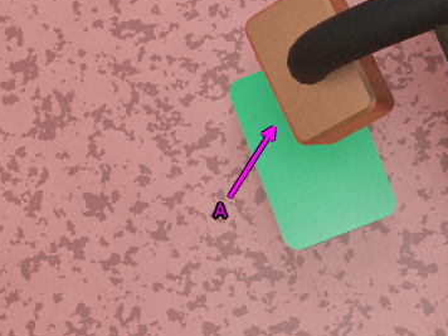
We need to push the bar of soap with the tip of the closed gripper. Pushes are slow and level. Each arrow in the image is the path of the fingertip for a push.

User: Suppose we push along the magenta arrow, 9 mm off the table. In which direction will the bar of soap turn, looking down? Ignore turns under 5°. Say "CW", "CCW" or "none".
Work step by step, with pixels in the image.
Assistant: The push goes from [230, 196] to [273, 128].
In the image, it goes mostly up.
The center of mass is at [312, 150].
The push's line passes left of the center of mass.
Pushing up, left of the center of mass, turns it clockwise.
Answer: CW
